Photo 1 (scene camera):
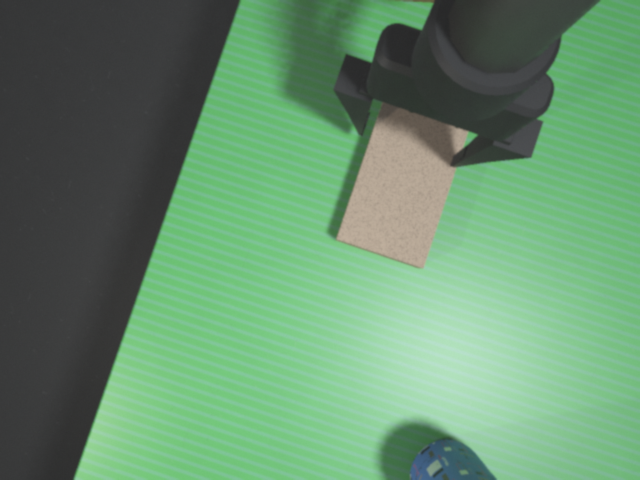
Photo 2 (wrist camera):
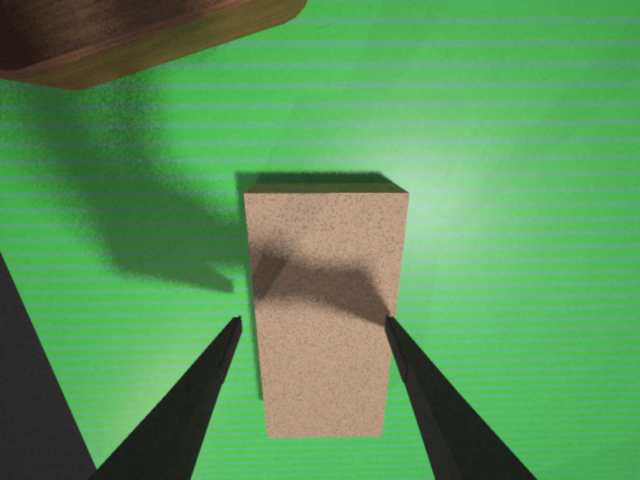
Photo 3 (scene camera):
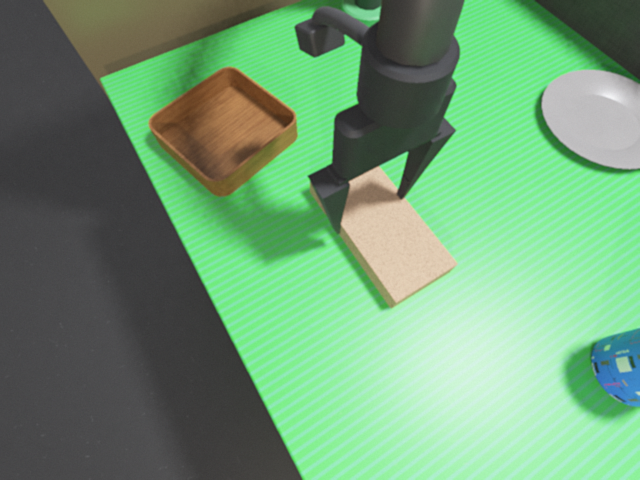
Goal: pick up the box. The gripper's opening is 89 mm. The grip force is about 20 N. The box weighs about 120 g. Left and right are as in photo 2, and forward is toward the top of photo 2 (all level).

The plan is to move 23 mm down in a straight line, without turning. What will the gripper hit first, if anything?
The box
